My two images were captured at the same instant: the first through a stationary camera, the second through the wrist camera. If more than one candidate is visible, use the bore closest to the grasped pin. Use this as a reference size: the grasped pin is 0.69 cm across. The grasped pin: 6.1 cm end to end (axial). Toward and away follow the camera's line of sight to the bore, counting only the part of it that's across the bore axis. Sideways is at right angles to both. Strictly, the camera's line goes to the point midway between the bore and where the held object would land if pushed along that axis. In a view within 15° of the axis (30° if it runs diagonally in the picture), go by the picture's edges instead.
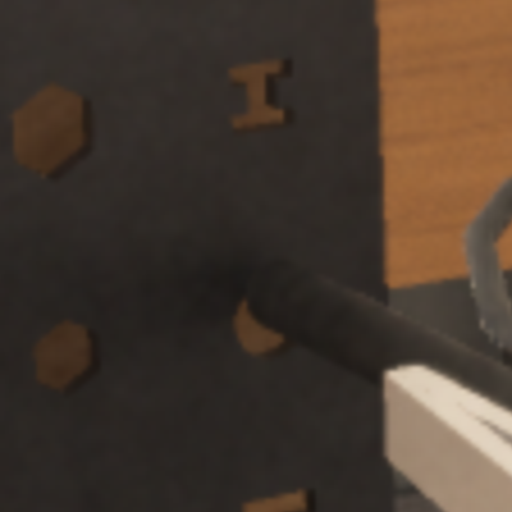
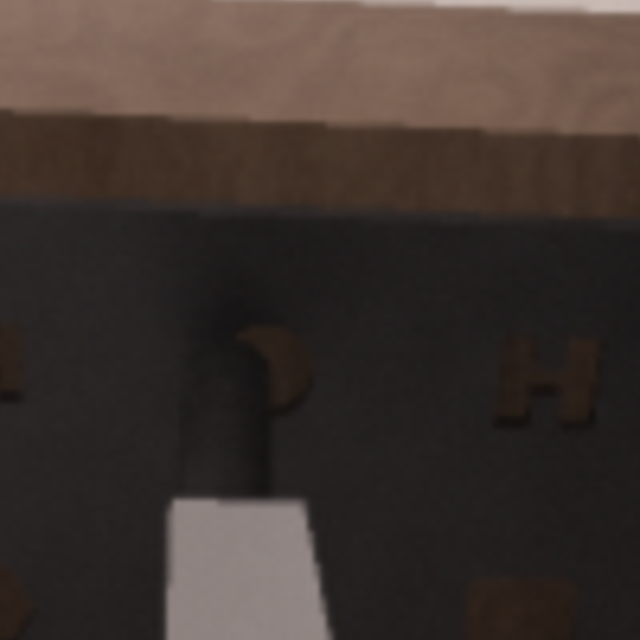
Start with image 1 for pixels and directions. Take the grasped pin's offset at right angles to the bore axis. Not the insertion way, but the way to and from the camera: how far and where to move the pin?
1.6 mm farther from the camera
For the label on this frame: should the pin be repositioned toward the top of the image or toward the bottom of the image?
Bottom
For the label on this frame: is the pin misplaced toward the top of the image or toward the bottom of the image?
Top
